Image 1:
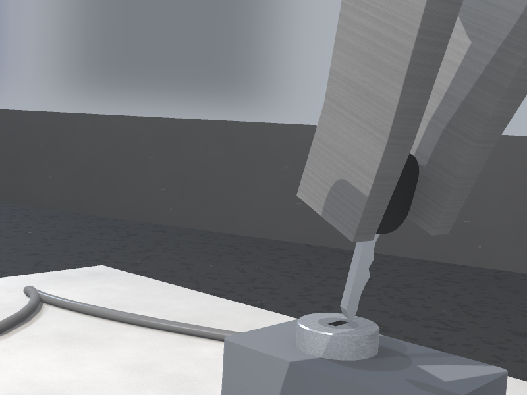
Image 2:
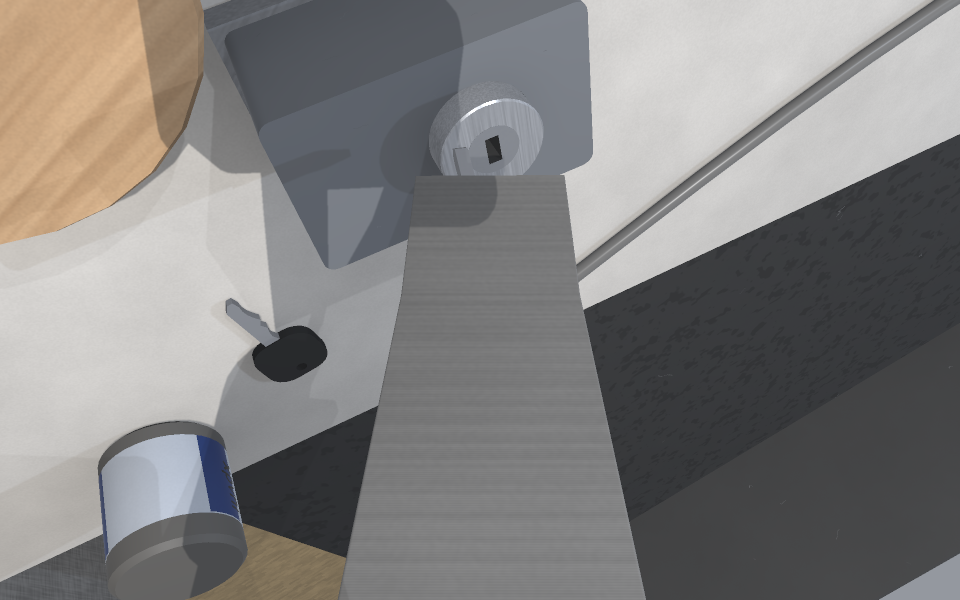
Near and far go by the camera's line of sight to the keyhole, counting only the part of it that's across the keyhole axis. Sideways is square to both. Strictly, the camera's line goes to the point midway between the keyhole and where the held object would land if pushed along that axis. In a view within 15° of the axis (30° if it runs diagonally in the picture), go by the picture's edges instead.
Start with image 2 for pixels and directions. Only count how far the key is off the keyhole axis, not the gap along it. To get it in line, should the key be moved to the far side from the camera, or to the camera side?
To the far side from the camera, 10 mm.
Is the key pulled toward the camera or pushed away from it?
pulled
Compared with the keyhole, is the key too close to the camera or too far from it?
Too close
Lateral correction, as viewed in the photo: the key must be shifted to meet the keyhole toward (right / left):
Right
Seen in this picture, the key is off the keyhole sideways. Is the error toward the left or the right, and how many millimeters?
Toward the left, 6 mm
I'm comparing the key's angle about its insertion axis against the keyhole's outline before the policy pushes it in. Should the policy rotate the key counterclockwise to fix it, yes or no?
Yes.
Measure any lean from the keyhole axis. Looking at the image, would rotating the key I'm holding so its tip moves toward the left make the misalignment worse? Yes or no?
No
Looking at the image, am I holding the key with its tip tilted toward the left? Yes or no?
No
